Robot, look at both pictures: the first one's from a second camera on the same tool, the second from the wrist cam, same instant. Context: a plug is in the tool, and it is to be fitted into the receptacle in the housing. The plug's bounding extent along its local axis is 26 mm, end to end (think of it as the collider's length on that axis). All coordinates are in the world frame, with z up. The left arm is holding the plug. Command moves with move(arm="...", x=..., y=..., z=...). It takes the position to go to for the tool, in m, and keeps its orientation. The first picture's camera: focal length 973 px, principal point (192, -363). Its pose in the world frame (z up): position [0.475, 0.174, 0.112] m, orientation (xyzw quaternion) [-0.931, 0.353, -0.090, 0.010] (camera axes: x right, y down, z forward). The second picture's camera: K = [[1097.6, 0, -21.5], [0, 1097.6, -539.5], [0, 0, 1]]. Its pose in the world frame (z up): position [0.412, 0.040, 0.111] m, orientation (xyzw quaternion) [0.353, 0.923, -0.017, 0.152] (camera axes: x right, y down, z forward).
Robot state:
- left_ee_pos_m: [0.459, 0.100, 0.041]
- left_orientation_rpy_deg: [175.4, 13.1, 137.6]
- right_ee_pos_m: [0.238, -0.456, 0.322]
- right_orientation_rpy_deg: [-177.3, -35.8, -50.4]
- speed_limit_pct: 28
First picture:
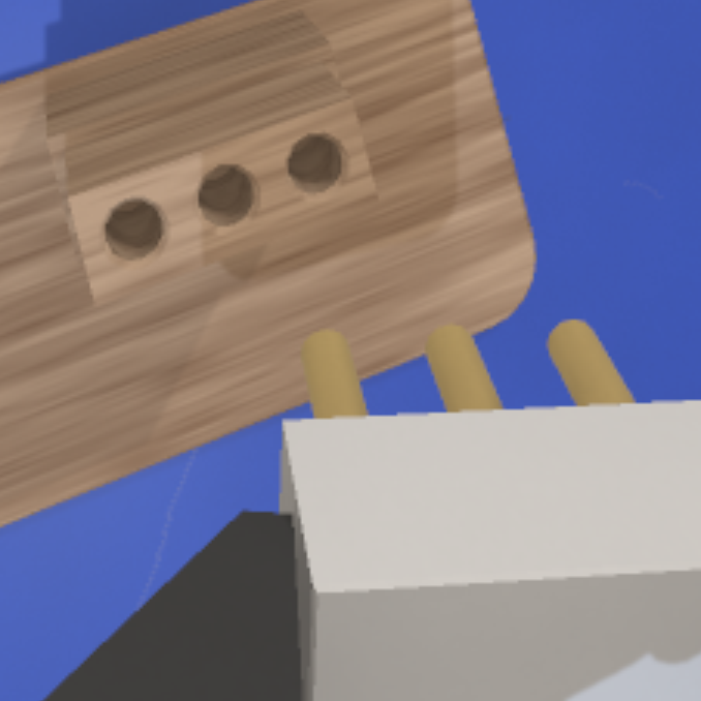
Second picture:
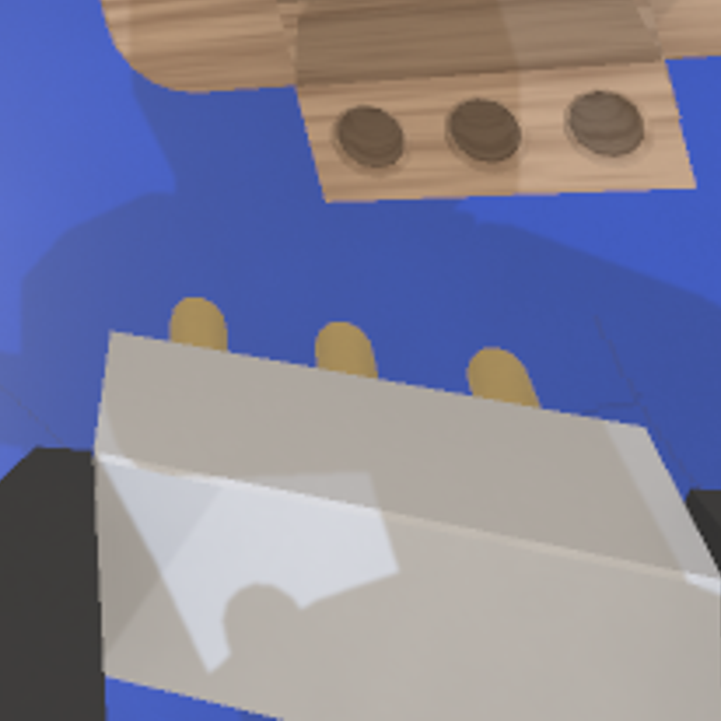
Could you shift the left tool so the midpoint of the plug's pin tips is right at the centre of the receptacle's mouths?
move(arm="left", x=0.448, y=0.110, z=0.009)

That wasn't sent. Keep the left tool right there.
move(arm="left", x=0.459, y=0.100, z=0.041)
